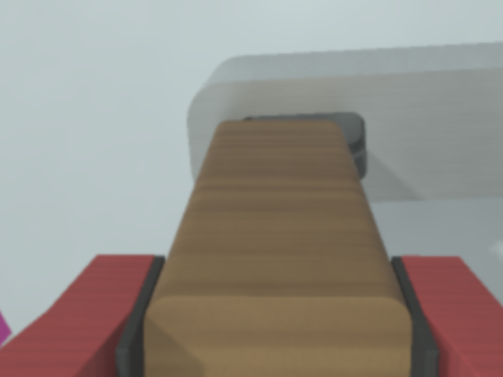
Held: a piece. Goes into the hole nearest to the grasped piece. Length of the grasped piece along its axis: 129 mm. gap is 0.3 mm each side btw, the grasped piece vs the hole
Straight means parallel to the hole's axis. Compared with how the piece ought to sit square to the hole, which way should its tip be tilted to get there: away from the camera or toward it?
Toward it
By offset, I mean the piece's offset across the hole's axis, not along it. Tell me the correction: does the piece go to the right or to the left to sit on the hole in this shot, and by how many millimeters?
To the right, 6 millimeters
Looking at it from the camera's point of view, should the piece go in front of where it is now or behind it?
front
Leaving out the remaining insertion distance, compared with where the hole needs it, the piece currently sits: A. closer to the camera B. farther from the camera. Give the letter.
B
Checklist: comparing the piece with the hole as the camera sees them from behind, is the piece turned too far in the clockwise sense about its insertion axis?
Yes
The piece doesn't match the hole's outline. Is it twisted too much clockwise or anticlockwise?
clockwise
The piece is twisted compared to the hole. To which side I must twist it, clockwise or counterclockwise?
Counterclockwise
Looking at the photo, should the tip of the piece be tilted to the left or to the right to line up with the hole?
To the right.
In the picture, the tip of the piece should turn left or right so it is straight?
right
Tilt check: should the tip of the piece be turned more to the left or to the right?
right
